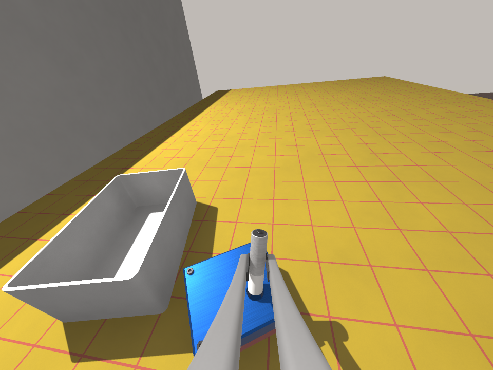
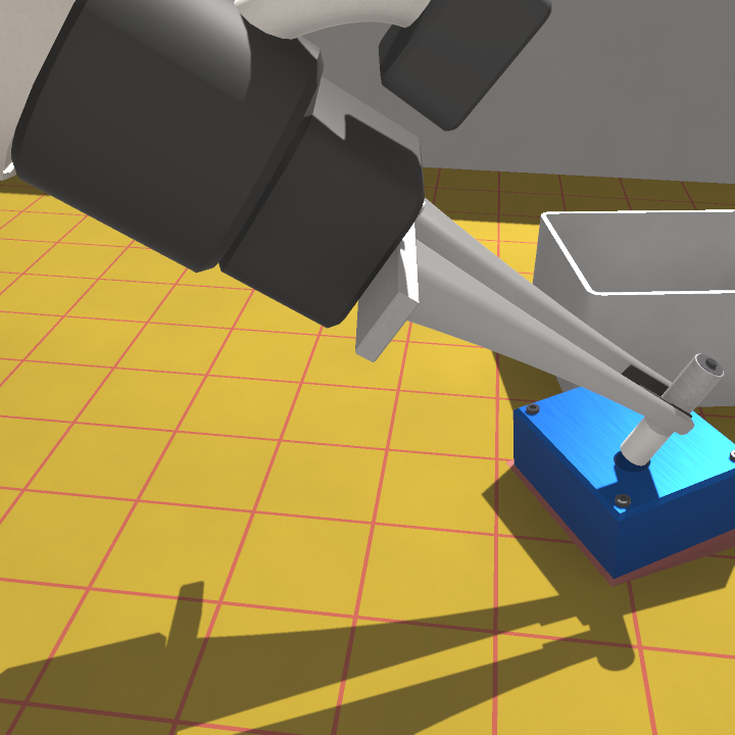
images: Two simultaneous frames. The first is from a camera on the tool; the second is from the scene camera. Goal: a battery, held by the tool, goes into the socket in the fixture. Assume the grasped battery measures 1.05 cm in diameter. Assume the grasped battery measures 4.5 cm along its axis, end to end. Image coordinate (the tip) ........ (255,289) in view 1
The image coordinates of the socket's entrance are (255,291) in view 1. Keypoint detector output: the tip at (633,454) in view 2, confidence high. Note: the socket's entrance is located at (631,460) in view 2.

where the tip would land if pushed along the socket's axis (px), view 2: (632,460)
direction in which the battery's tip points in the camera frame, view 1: [-0.05, 0.97, 0.25]
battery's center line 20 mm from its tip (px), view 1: (257,265)
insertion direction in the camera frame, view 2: [0.10, 0.82, 0.56]

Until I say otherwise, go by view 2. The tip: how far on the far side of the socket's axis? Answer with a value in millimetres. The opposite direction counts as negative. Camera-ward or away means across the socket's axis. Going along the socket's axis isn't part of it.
0.2
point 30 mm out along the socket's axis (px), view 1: (254,273)

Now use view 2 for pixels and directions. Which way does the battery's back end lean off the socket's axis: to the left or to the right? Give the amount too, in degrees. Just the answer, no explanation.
28° right

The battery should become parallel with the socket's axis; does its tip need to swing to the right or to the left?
right
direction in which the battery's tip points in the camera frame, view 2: [-0.38, 0.71, 0.59]
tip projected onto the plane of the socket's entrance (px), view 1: (255,290)
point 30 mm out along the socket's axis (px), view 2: (638,390)
